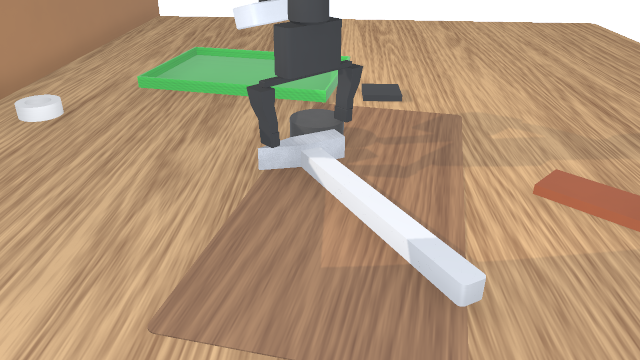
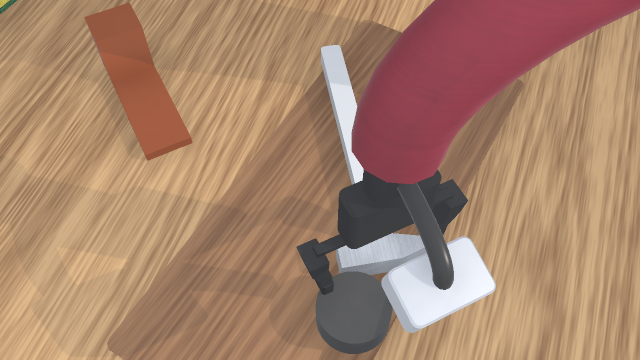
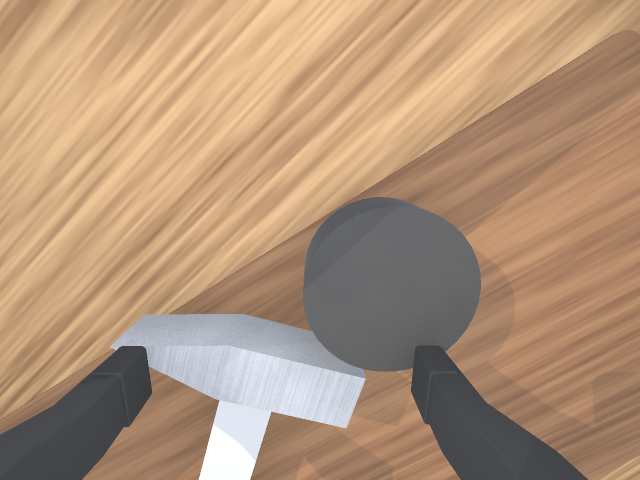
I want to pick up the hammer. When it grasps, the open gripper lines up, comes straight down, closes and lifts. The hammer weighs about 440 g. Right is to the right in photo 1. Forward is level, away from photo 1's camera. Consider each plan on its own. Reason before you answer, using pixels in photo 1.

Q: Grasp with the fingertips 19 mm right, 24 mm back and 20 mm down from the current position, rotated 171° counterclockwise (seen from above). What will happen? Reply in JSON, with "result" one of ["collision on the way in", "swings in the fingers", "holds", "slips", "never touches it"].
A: Open fingertips: (287, 168) and (361, 146)
Their height above the table: 9 mm
Way in: clear.
The fingers overlap it by 16 mm from their tips.
Width at the pads: 56 mm
Once gripped, the pads press on it about 5° from head-on.
Weight: about 440 g
Center of mass: (316, 156), 11 mm horizontally from the middle of where it's gripped
The pads can hold that.
Answer: {"result": "holds"}

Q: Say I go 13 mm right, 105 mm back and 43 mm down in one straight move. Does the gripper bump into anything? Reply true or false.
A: Path of the gripper's tip: (308, 131) to (320, 213)
Height above the table: 29 mm to -14 mm
After 7 mm, a finger hits the cylinder at (335, 122).
Answer: true

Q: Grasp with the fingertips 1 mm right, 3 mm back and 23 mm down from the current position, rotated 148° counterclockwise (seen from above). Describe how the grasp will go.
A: Open fingertips: (266, 154) and (352, 147)
Their height above the table: 6 mm
Way in: clear.
The fingers overlap it by 19 mm from their tips.
They meet a corner or a slope.
That's too steep for friction to hold.
Answer: It slips out as the fingers close.

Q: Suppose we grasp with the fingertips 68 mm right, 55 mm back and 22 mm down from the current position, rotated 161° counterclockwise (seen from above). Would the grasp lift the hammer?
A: Open fingertips: (331, 179) and (414, 163)
Their height above the table: 7 mm
Way in: a finger hits the hammer at (320, 167).
Answer: No

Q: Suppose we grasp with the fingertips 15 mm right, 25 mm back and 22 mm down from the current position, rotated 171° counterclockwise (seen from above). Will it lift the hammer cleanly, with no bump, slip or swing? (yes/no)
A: Open fingertips: (283, 169) and (358, 148)
Their height above the table: 7 mm
Way in: clear.
The fingers overlap it by 18 mm from their tips.
Width at the pads: 58 mm
Once gripped, the pads press on it about 10° from head-on.
Weight: about 440 g
Center of mass: (316, 156), 10 mm horizontally from the middle of where it's gripped
The pads can hold that.
Answer: yes

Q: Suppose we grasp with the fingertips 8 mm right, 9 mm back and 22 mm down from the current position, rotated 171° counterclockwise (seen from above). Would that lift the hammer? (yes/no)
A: Open fingertips: (277, 163) and (350, 143)
Their height above the table: 7 mm
Way in: a finger hits the hammer at (271, 144).
Answer: no
